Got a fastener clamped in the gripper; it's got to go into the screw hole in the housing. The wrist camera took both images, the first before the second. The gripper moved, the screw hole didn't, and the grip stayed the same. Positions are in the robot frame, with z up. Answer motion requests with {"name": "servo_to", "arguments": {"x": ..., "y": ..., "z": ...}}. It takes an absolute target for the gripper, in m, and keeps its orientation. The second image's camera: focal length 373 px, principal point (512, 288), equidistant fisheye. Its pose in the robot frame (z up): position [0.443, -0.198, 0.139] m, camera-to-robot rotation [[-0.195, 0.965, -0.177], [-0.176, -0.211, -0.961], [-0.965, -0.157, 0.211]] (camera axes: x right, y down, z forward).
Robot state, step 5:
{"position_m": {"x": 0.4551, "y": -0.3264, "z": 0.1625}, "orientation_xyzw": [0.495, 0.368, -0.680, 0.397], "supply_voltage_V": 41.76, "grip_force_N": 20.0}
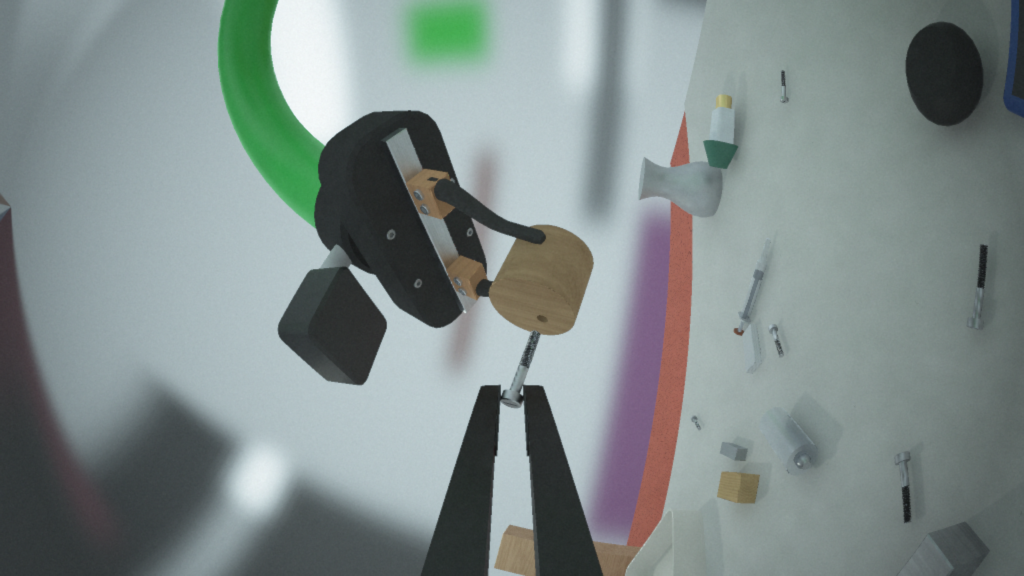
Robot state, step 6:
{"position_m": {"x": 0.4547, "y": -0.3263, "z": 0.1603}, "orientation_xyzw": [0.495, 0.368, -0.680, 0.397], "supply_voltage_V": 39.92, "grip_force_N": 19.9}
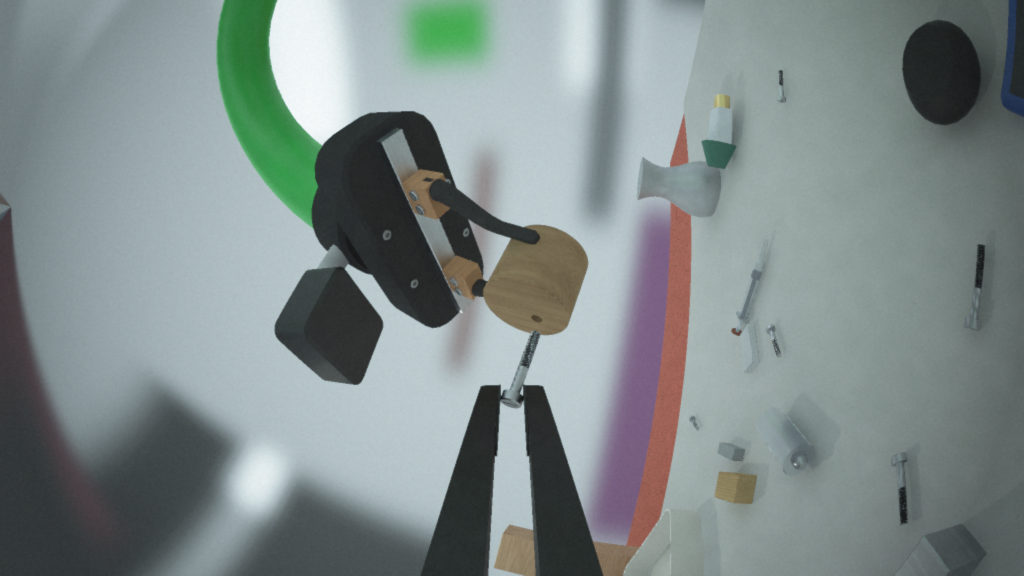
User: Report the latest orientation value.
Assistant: [0.495, 0.368, -0.680, 0.397]
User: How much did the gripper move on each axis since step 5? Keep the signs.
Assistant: {"x": -0.0004, "y": 0.0001, "z": -0.0022}
